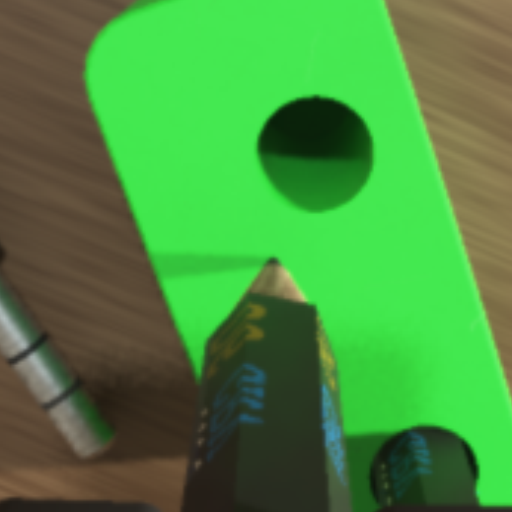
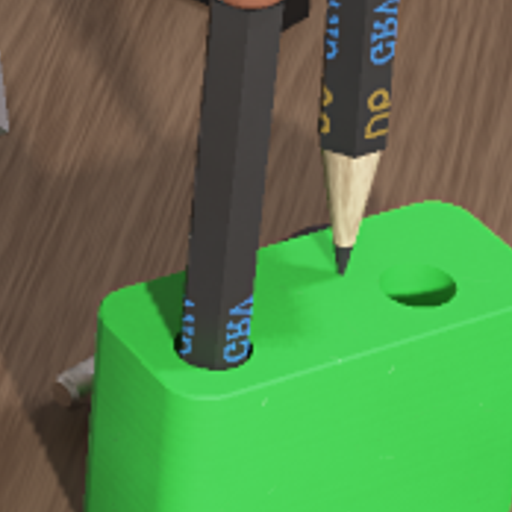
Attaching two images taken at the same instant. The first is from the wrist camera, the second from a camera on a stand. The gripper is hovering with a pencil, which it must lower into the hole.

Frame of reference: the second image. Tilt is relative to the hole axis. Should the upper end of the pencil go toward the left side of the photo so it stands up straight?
No

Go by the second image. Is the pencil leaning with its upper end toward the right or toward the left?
Its upper end is leaning toward the left.

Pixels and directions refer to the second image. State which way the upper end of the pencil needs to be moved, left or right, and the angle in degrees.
Right, 2 degrees

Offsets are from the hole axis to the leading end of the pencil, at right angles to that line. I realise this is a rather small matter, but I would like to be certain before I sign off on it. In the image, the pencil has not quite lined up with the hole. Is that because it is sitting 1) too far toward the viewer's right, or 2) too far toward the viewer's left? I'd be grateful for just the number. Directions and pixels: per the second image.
2
